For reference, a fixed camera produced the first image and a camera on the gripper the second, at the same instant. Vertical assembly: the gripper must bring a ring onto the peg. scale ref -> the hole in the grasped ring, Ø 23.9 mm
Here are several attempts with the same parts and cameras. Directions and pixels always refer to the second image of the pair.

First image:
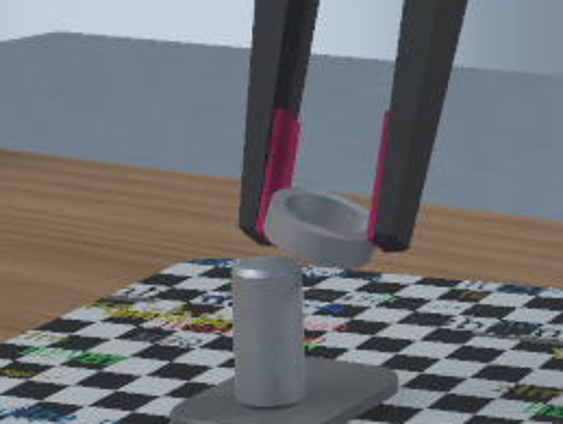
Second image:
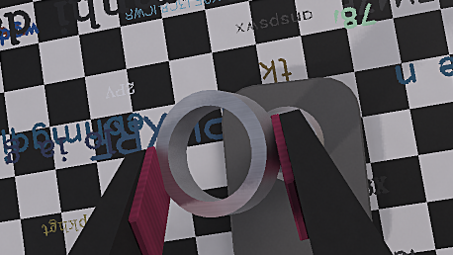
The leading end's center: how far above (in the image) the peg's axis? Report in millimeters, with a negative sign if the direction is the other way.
-3.3

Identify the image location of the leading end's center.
(225, 153)

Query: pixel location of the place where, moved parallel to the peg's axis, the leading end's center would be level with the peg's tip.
(229, 155)

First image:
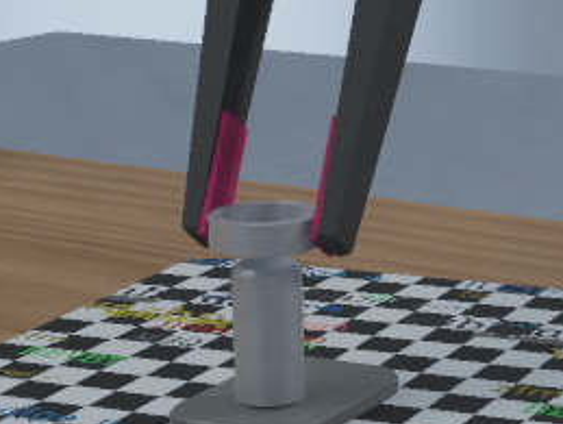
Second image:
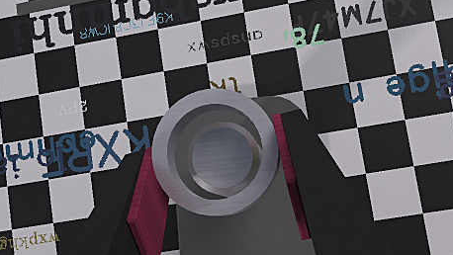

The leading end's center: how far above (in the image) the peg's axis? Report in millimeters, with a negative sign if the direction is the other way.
0.0

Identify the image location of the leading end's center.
(219, 155)

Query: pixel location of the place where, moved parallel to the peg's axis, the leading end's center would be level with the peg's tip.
(222, 157)

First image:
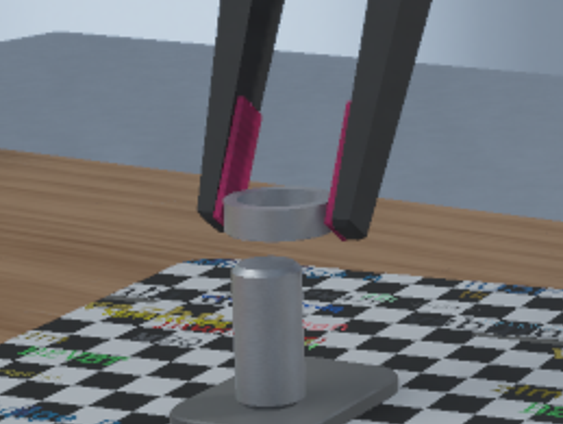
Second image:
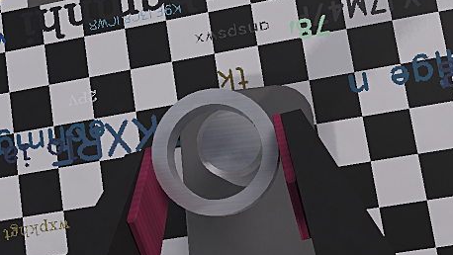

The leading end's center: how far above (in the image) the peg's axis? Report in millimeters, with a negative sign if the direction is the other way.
-4.7

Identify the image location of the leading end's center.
(219, 155)

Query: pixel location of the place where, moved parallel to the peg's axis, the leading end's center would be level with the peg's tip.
(224, 158)

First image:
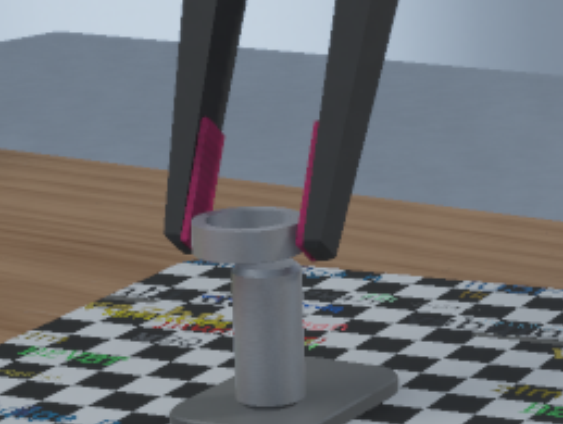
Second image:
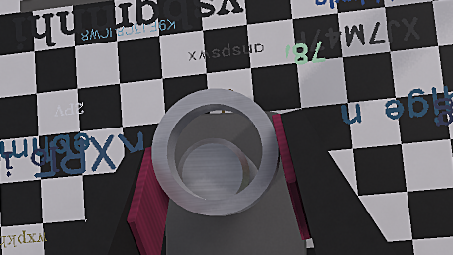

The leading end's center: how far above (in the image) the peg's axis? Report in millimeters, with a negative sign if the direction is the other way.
4.6

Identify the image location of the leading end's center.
(219, 155)

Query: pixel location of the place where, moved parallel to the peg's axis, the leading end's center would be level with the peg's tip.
(221, 156)

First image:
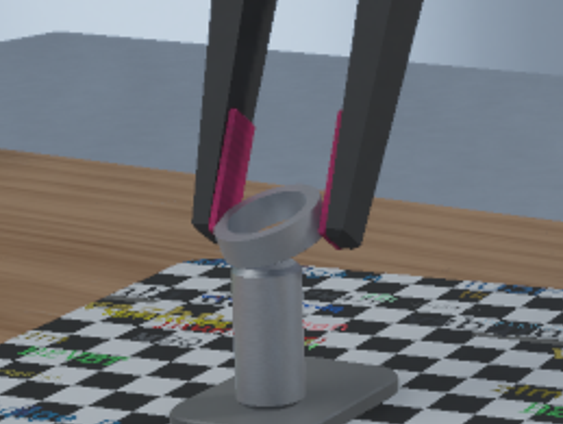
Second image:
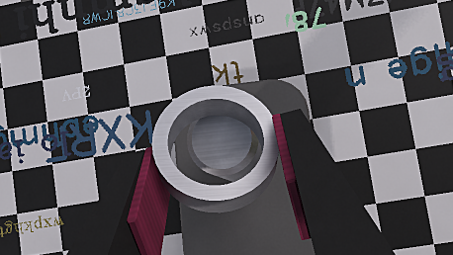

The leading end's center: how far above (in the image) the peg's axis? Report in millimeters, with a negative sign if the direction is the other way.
-5.1

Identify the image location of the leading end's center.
(216, 155)

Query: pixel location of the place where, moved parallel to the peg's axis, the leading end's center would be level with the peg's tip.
(220, 157)
